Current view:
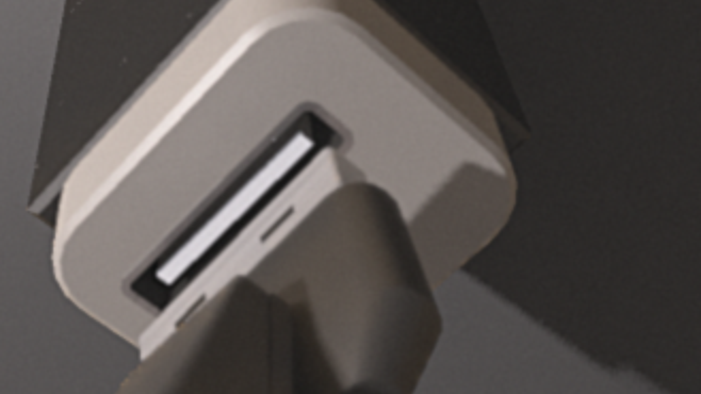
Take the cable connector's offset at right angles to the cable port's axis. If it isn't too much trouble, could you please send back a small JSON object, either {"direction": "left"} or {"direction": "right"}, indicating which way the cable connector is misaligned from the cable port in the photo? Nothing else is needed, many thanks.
{"direction": "right"}

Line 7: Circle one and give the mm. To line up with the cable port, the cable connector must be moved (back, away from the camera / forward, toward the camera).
Back, away from the camera, 1.2 mm

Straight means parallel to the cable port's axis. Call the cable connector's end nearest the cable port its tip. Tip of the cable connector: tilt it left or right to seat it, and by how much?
Right by 4°
